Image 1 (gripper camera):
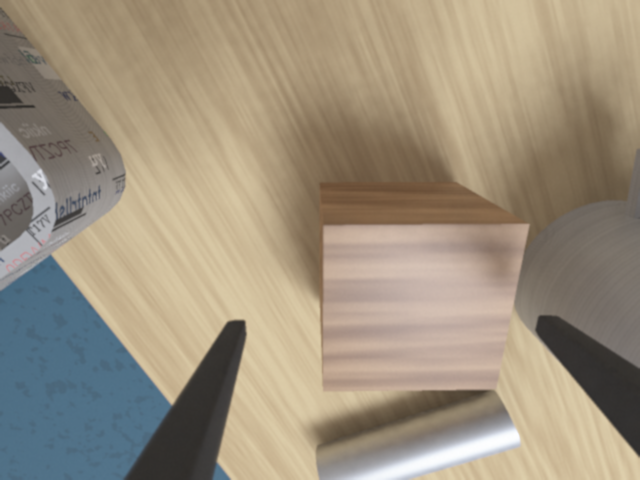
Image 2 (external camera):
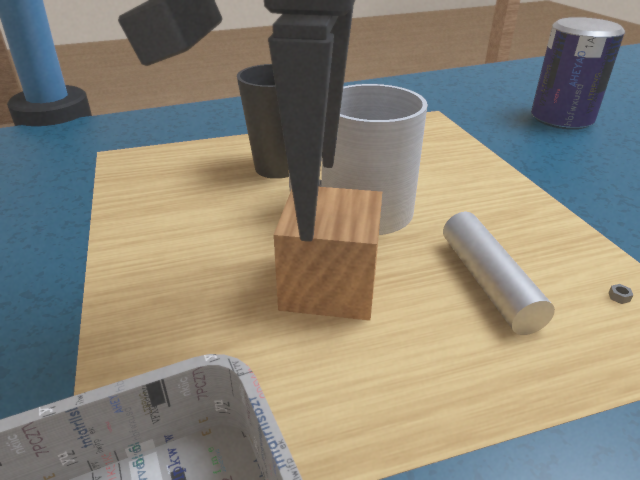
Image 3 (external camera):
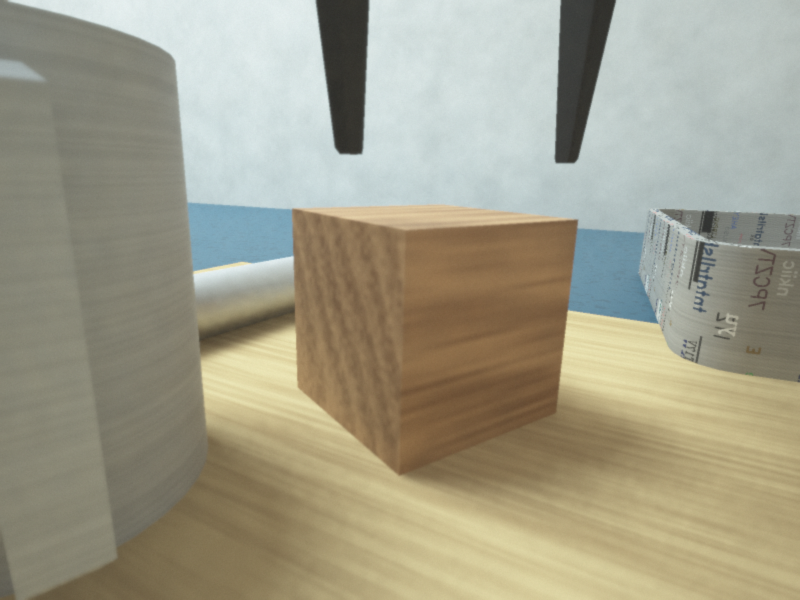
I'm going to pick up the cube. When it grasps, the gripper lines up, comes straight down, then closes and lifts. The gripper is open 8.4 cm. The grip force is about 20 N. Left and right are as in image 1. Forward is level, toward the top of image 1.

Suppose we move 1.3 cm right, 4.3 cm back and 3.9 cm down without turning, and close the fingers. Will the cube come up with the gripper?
No.

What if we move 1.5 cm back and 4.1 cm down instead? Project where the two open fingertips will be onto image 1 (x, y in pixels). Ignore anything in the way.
[265, 303] and [473, 300]

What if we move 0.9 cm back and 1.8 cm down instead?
[256, 320] and [502, 316]

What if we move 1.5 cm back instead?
[249, 371] and [526, 366]
